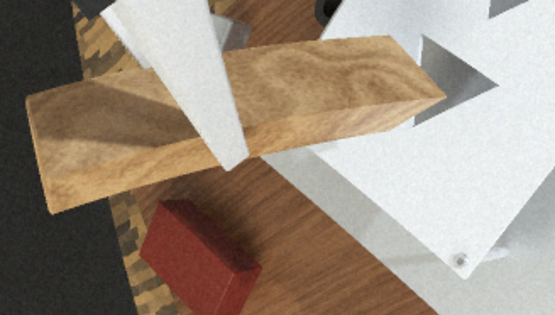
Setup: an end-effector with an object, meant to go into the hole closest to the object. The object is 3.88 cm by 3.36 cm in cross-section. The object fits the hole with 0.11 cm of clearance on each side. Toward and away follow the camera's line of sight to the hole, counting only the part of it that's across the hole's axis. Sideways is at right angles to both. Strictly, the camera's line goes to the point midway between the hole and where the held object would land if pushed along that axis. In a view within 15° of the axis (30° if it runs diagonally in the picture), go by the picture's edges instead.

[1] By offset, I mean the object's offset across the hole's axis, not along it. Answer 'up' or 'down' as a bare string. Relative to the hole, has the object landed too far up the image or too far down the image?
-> down
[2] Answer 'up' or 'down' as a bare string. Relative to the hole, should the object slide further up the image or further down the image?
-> up
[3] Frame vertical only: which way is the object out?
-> Toward the bottom
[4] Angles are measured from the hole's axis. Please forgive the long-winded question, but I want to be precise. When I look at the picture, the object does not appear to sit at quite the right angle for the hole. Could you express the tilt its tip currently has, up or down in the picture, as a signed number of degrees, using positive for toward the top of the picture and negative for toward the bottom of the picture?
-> +21.0°
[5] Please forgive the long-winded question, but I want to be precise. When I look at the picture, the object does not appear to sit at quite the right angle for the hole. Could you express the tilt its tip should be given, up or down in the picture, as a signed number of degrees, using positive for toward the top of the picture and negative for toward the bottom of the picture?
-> -21.0°
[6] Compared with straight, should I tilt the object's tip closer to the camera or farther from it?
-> Farther from the camera.
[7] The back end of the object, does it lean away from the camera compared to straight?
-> Yes
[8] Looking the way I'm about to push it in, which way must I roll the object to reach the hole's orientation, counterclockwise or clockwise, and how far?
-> Counterclockwise, 6.9°.
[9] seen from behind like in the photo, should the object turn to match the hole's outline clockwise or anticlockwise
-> anticlockwise
